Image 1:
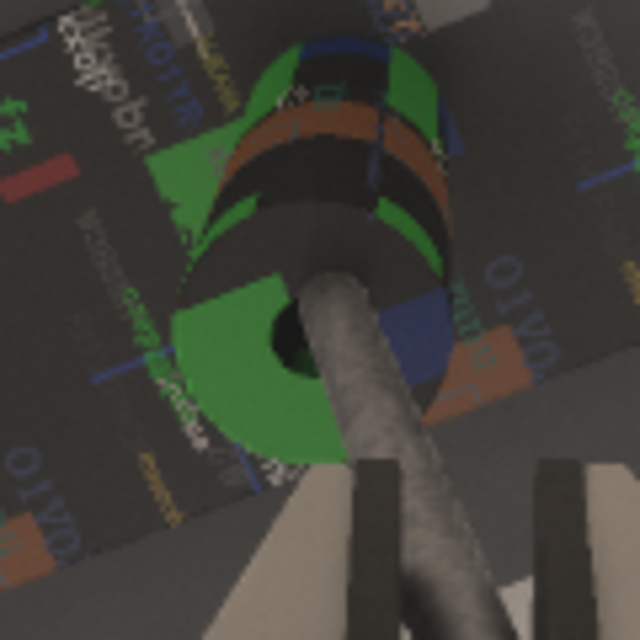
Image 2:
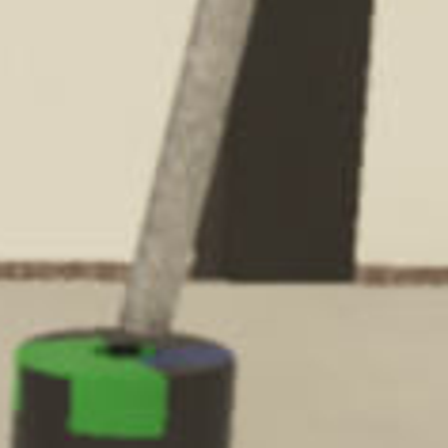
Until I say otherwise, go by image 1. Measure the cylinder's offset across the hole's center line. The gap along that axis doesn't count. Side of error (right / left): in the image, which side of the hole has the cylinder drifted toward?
Right
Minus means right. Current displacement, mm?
-1 mm
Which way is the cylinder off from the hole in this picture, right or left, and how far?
Right, 1 mm
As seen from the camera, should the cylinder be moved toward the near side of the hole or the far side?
far
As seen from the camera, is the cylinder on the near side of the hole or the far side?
near
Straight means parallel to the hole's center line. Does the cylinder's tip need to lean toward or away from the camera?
It needs to lean toward the camera.
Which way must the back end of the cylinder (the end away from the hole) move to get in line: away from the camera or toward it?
Away from the camera
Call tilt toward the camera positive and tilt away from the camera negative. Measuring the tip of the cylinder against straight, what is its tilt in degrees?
-2°
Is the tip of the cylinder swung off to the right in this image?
No.
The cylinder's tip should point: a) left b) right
b
